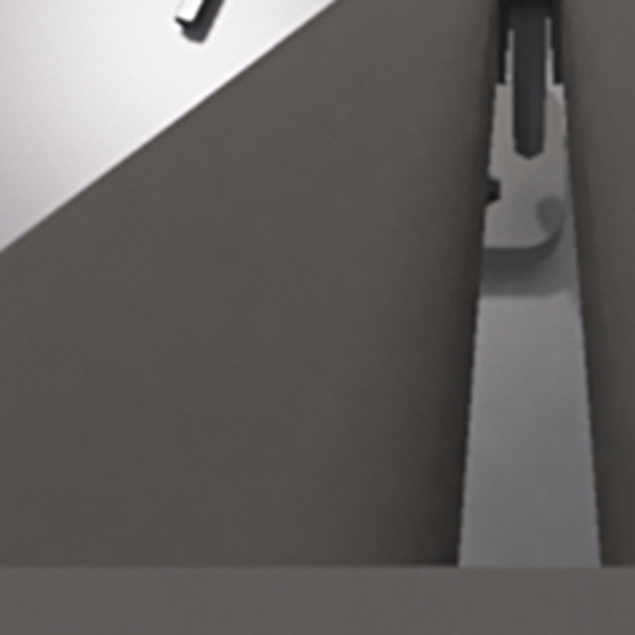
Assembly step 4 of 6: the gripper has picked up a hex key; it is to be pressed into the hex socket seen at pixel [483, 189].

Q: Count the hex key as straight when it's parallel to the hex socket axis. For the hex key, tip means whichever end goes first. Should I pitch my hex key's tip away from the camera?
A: No.

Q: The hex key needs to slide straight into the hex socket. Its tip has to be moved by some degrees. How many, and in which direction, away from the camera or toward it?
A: 3 degrees, toward the camera.

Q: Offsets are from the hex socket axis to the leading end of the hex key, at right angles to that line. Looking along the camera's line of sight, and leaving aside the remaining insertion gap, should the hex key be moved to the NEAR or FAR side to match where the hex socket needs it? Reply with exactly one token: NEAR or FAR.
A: NEAR

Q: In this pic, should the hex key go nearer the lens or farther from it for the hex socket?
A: Nearer

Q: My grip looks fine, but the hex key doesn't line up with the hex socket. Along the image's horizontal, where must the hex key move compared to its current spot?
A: To the left of it.

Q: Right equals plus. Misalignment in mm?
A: 7 mm

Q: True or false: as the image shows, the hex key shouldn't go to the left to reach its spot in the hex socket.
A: False
